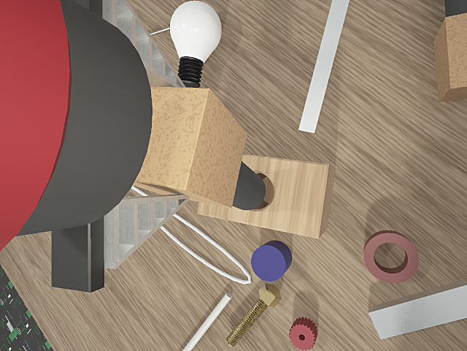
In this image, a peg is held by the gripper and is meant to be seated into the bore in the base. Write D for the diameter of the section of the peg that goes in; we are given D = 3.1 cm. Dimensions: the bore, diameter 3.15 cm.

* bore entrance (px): [254, 190]
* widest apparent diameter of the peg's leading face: 38 px
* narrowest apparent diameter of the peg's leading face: 36 px
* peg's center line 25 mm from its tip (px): [237, 185]
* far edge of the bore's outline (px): [237, 192]
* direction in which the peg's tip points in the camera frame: [0.32, 0.22, 0.92]
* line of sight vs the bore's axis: 19°
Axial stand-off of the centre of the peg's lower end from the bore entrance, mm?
Hard to tell from this far: about 0 to 27 mm. A closer look would help.
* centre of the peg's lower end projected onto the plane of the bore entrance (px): [251, 190]
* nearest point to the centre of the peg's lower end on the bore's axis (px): [250, 191]
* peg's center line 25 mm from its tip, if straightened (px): [235, 192]
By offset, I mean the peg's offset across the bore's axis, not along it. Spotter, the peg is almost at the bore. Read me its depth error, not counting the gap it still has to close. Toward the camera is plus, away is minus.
-3 mm
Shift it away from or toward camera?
Toward
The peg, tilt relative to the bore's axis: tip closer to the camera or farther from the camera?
farther
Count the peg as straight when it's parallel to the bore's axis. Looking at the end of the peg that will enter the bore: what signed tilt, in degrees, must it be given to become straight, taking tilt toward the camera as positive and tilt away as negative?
4°
